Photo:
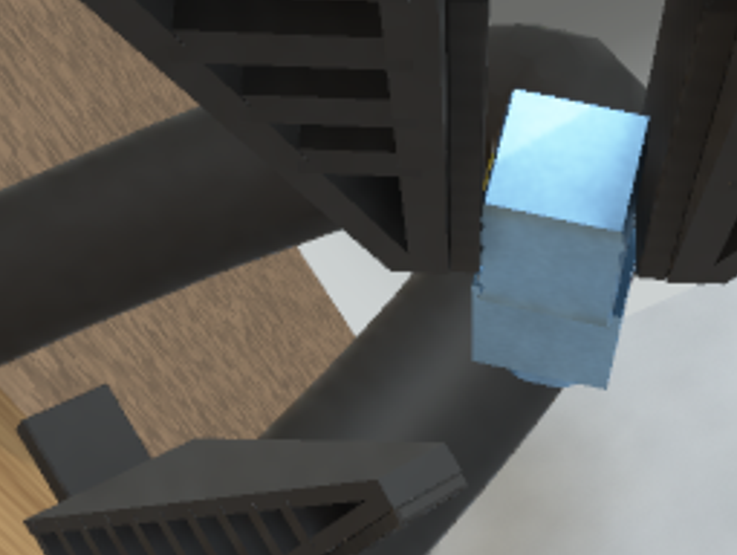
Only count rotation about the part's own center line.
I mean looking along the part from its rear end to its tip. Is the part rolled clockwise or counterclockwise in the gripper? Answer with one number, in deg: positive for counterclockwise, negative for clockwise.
-11

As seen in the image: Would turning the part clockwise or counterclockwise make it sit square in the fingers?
counterclockwise

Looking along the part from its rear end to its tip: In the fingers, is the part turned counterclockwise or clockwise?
clockwise

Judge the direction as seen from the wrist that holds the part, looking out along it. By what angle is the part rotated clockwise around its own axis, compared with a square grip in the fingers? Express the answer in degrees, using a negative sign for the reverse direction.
11
